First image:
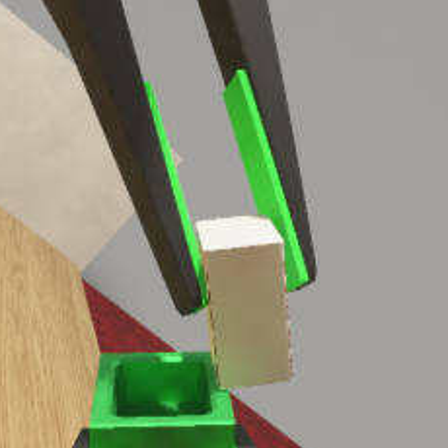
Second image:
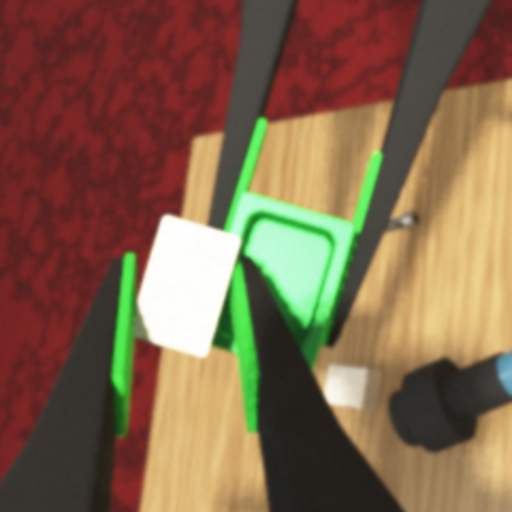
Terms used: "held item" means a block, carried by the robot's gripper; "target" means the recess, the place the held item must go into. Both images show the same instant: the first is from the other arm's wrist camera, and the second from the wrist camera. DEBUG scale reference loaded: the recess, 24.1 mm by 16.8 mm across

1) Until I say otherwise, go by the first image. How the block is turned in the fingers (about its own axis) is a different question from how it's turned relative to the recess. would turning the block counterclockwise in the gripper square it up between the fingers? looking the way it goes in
yes
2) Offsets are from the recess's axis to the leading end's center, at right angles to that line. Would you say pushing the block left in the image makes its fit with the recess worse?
No
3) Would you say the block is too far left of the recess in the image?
No
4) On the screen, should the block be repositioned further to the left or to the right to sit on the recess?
It should be repositioned further to the left.
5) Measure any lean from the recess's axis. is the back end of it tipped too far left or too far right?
left
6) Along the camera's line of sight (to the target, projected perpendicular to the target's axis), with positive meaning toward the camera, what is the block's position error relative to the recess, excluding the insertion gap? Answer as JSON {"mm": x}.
{"mm": -7.6}
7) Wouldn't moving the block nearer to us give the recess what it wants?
Yes
